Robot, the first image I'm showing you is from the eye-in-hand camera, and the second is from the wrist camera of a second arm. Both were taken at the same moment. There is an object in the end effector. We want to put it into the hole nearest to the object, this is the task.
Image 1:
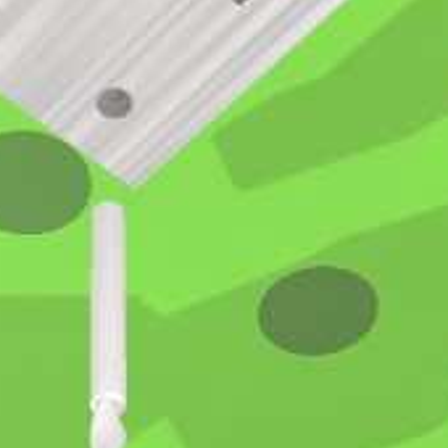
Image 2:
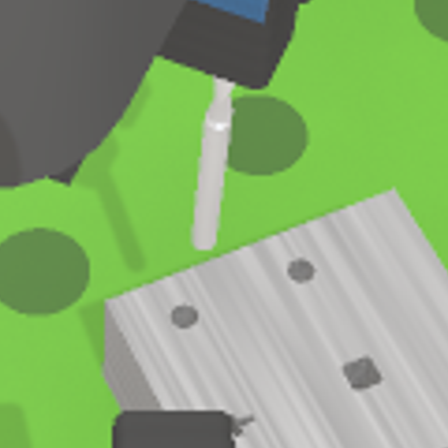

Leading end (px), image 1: [108, 211]
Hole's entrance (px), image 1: [114, 103]
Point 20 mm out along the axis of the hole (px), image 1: [115, 226]
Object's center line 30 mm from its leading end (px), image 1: [108, 429]
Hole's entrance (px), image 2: [184, 316]
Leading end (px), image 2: [203, 242]
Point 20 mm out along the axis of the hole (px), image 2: [192, 239]
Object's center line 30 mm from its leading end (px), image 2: [220, 101]
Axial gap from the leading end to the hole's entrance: 19.3 mm
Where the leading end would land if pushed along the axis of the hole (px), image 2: [194, 316]
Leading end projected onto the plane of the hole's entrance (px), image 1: [108, 93]
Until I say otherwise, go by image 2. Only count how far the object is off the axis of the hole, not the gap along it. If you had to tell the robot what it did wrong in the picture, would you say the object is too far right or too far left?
I'd say it's too far right.
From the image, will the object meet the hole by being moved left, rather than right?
Yes
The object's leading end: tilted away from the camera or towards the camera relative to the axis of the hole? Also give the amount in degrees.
0 deg
